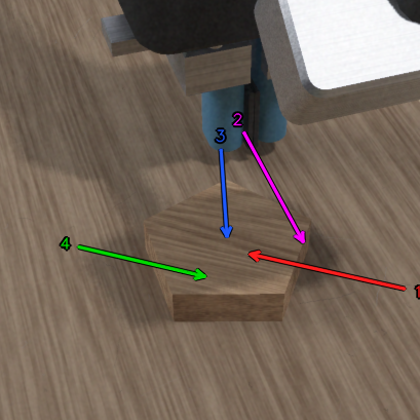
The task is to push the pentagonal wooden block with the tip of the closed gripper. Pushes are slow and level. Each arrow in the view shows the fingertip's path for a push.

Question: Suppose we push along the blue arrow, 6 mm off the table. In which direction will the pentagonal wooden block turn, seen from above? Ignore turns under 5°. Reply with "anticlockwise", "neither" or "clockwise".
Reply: neither
